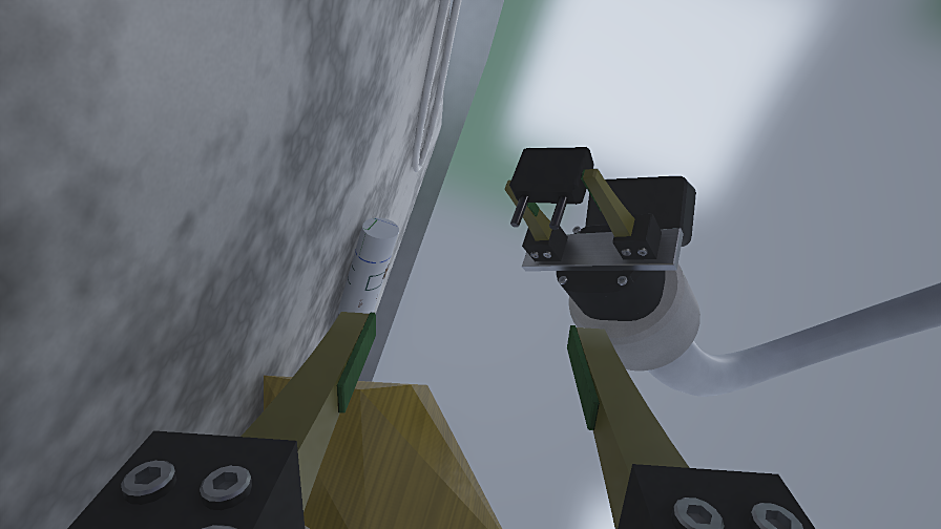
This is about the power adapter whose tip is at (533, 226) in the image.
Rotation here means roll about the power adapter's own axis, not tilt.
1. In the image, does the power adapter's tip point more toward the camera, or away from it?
toward

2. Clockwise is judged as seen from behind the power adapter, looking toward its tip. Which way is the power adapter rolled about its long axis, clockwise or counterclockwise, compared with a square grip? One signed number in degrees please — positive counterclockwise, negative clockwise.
10

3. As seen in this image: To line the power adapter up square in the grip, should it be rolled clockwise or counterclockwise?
counterclockwise
